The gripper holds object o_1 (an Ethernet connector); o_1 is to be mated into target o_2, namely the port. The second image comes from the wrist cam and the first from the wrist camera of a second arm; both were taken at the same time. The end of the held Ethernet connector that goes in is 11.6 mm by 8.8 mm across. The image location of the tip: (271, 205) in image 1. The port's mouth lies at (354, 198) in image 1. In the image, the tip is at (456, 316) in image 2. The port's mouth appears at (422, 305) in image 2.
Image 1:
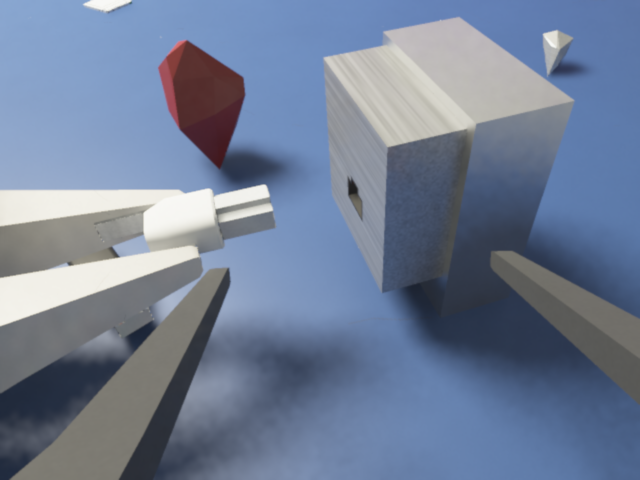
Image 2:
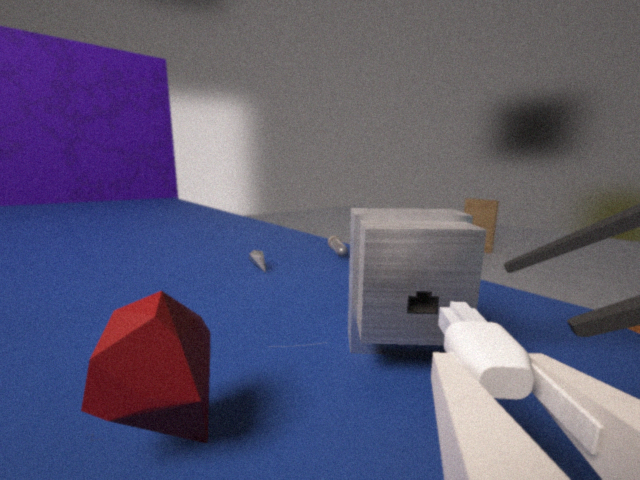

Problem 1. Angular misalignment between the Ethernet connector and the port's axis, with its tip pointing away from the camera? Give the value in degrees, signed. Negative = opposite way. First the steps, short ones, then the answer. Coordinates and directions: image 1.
If it were straight, the Ethernet connector would be seen about 85° from end-on
It's seen about 88° from end-on
Its tail end leans 88 - 85 = 3° away from the camera, so its tip points toward the camera
Answer: -3

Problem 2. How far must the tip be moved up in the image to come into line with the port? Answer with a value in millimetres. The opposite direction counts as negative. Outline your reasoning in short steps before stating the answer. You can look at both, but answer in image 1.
Tip at (271, 205), port at (354, 198)
Gap along the axis ≈ 26.1 mm
Pushed straight in, it lands at (358, 184)
Its miss has a component of 12.4 px up in the image
Scale that way ≈ 3.36 px/mm
Offset = 12.4 / 3.36 = 3.7 mm
Answer: -3.7

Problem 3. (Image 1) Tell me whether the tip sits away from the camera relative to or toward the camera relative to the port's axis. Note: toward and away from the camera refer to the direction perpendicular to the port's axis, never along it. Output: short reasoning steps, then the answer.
Image 1: tip at (271, 205), port at (354, 198)
Image 2: tip at (456, 316), port at (422, 305)
Let g be the gap along the axis, d the offset away from image 1's camera, and s the offset downward in image 1
s ≈ -3.7 mm
In image 1 it looks 23.4 mm out along the axis: 0.97 g + 0.25 d = 23.4
In image 2 it looks 7.2 mm across the axis (right is positive): -1.0 d + 0.1 s = 7.2
Solving: g = 26.1 mm, d = -7.6 mm
Answer: Toward

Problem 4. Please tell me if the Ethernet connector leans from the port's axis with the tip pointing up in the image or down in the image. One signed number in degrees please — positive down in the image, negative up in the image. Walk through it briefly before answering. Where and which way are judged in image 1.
Tip at (271, 205)
30 mm back along its center line: (164, 230)
If it were straight, that would be at (164, 232)
The difference has a component of 1.9 px up in the image
At about 3.68 px/mm, that's 1.9 / 3.68 = 0.5 mm
Its tail end leans asin(0.5 / 30) = 1° that way, so its tip points down in the image
Answer: 1
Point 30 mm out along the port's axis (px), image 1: (259, 222)
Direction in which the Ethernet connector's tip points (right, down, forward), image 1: [0.97, -0.23, 0.12]
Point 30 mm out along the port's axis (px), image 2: (448, 342)
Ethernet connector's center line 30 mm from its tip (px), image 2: (497, 372)
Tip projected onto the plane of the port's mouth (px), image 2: (432, 288)
